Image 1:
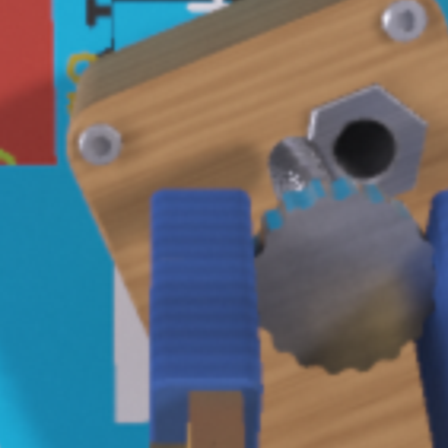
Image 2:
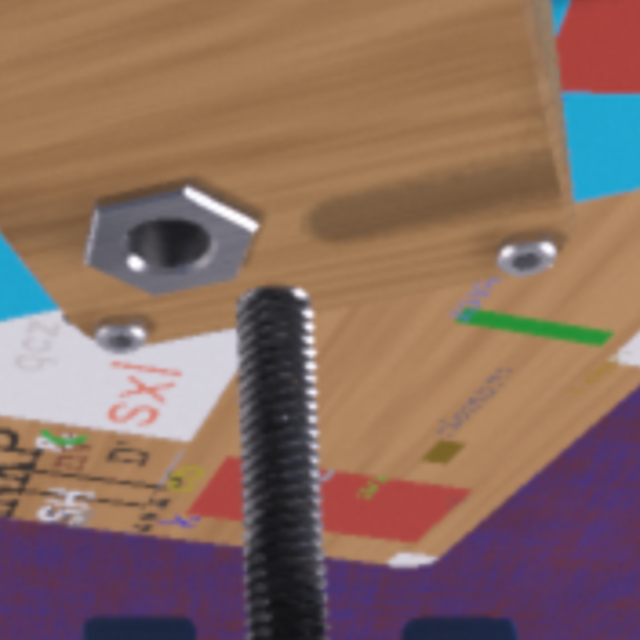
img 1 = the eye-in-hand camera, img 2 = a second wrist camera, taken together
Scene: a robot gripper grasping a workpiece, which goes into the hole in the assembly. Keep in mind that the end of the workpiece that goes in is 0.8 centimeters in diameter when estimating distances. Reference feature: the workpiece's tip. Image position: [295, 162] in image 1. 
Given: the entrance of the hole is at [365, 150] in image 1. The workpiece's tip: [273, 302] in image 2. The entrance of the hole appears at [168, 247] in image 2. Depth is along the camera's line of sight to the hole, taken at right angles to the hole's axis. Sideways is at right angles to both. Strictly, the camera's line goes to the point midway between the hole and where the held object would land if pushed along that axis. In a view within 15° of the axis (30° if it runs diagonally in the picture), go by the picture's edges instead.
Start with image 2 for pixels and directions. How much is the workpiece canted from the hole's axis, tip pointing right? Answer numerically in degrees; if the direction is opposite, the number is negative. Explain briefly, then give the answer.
Tip at [273, 302]
30 mm back along its center line: [284, 572]
If it were straight, that would be at [279, 569]
The difference has a component of 5.0 px right
At about 10.46 px/mm, that's 5.0 / 10.46 = 0.5 mm
Its rear end leans asin(0.5 / 30) = 1° that way, so its tip points left
Answer: -1
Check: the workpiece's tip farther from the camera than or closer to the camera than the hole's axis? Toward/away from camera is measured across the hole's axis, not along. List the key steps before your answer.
Image 2: tip at [273, 302], hole at [168, 247]
Image 1: tip at [295, 162], hole at [365, 150]
Let g be the gap along the axis, d the offset away from image 2's camera, and s the offset to the right in image 2
s ≈ 10.7 mm
In image 2 it looks 5.5 mm out along the axis: 0.82 g + 0.57 d - 0.02 s = 5.5
In image 1 it looks -3.7 mm out along the axis: 0.3 g - 0.84 d - 0.46 s = -3.7
Solving: g = 6.4 mm, d = 0.8 mm
Answer: farther
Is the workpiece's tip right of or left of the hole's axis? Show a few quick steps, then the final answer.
Tip at [273, 302], hole at [168, 247]
Gap along the axis ≈ 6.4 mm
Pushed straight in, it lands at [271, 250]
Its miss has a component of 103.0 px right
Scale that way ≈ 9.6 px/mm
Offset = 103.0 / 9.6 = 10.7 mm
Answer: right
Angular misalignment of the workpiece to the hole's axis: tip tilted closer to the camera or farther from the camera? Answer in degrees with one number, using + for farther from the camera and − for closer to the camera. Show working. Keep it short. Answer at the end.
Tip at [273, 302]
30 mm back along its center line: [284, 572]
If it were straight, that would be at [279, 569]
The difference has a component of 3.5 px farther from the camera
At about 4.07 px/mm, that's 3.5 / 4.07 = 0.9 mm
Its rear end leans asin(0.9 / 30) = 2° that way, so its tip points closer to the camera
Answer: -2
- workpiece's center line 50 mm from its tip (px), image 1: [342, 280]
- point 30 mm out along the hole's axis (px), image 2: [167, 506]
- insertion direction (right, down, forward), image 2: [0.01, -0.93, 0.37]
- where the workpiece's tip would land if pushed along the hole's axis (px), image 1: [290, 150]
